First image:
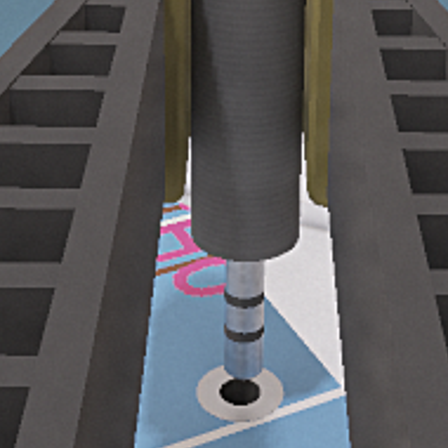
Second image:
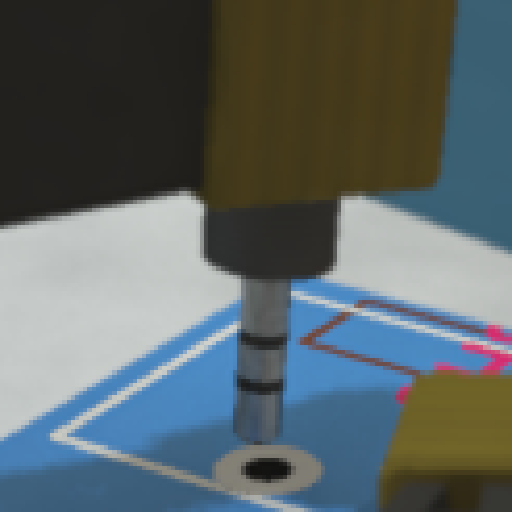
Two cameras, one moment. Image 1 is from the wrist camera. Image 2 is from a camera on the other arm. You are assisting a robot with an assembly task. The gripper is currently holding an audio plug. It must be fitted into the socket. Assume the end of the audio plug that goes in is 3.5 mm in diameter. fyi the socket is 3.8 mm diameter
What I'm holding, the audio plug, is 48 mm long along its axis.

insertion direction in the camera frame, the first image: [-0.01, 0.91, 0.41]
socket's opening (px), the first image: (240, 392)
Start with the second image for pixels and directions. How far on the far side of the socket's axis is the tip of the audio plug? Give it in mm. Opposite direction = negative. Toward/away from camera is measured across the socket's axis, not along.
-1
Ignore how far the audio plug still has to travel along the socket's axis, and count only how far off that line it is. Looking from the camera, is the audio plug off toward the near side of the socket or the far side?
Near side
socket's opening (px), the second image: (267, 470)
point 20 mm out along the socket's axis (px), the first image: (242, 207)
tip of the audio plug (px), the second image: (256, 437)
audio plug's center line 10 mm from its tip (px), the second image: (265, 310)
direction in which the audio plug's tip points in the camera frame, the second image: [-0.13, 0.89, 0.43]
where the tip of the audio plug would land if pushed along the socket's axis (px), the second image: (257, 475)
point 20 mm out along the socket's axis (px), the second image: (263, 217)
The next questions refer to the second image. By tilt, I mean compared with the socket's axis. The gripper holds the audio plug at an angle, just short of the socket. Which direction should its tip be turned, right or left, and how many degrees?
Right, 4.7 degrees
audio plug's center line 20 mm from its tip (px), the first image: (246, 172)
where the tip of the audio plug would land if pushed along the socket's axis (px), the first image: (242, 399)
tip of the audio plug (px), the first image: (243, 372)
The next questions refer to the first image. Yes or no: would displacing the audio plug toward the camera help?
No
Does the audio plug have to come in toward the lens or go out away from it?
out
